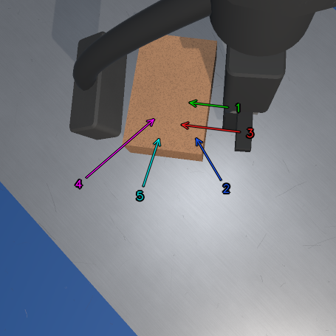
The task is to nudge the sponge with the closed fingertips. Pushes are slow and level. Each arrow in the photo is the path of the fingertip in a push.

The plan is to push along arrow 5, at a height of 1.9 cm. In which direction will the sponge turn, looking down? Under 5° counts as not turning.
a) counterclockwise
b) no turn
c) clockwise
b
